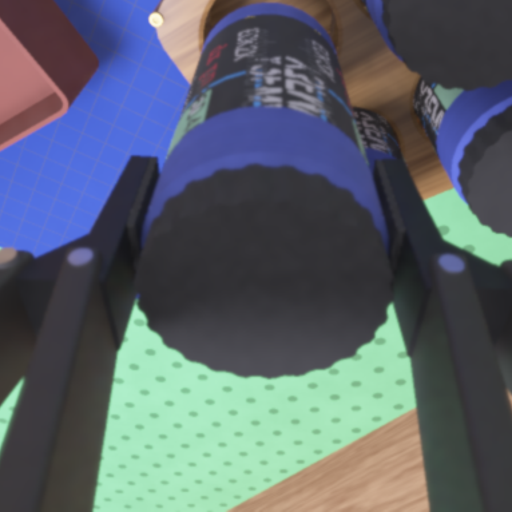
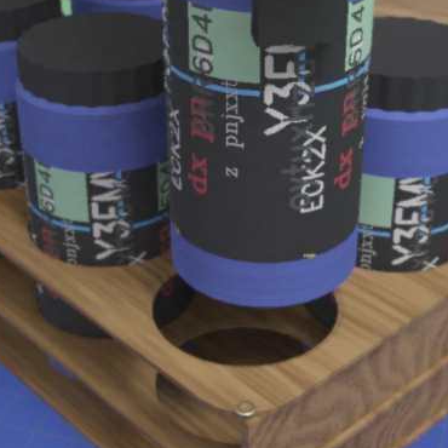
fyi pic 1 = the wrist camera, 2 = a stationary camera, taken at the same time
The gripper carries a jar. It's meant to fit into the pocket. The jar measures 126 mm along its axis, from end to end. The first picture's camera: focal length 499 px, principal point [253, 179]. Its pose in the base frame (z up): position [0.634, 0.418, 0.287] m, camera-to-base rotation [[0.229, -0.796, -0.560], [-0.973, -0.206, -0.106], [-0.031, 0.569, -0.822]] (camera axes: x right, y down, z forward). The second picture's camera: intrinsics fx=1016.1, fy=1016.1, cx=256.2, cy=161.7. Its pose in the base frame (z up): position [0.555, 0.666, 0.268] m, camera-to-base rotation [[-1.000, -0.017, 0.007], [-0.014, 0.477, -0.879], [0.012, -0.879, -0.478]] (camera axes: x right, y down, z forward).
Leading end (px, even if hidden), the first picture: [268, 71]
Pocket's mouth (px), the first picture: [270, 43]
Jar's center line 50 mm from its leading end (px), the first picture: [267, 128]
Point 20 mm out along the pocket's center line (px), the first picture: [270, 60]
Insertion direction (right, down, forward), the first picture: [0.03, -0.57, 0.82]
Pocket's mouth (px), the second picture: [245, 303]
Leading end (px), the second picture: [263, 256]
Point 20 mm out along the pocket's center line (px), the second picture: [245, 251]
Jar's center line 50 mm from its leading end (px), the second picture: [266, 113]
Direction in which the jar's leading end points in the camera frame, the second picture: [-0.01, 0.88, 0.48]
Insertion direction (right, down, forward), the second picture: [-0.01, 0.88, 0.48]
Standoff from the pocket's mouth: 17.8 mm
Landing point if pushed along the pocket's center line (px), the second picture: [263, 302]
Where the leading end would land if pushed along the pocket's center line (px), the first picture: [268, 55]
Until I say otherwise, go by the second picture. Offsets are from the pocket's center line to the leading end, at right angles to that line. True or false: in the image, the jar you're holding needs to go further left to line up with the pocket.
True
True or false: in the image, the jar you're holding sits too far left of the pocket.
False
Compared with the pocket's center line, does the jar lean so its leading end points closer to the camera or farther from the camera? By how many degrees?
0°
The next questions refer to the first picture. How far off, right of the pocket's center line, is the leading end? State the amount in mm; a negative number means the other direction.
-0.7
